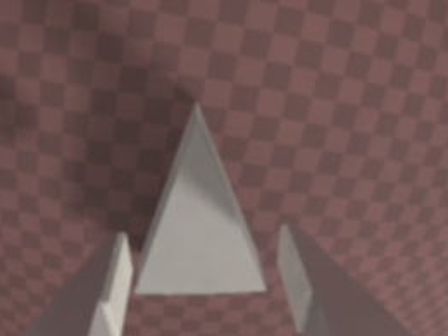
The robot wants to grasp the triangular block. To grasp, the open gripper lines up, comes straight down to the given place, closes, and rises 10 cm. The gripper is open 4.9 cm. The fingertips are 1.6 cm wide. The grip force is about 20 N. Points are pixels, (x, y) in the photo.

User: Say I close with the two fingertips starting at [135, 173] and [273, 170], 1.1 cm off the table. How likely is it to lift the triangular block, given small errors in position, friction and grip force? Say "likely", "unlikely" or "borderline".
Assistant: likely
